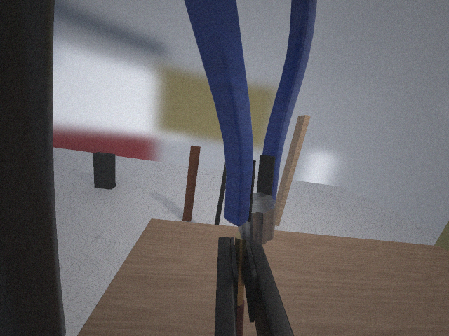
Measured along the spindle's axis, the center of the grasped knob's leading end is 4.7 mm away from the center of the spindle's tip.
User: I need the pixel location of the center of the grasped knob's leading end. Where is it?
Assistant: [255, 230]
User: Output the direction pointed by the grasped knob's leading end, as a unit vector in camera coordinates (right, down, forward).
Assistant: [0.07, 0.93, 0.36]
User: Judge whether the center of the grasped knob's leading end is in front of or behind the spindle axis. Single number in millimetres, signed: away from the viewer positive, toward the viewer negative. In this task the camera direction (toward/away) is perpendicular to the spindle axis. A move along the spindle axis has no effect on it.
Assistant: -1.7
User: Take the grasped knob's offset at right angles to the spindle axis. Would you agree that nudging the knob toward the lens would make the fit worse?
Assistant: Yes
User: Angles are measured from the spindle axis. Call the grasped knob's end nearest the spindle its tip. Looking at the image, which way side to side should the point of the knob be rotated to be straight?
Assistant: Left
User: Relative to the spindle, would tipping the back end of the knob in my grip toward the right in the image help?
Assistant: Yes
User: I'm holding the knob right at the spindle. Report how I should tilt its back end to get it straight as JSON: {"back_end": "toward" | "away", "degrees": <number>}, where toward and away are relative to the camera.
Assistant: {"back_end": "away", "degrees": 7}
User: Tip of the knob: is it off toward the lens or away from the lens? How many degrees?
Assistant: Away from the lens, 7°
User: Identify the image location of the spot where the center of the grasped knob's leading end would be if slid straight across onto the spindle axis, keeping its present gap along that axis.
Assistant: [241, 226]
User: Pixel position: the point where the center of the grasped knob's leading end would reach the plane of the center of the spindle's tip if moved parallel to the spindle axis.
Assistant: [255, 240]
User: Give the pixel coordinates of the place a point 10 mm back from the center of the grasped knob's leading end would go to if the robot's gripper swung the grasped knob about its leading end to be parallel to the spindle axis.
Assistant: [257, 209]
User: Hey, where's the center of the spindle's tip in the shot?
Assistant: [240, 235]
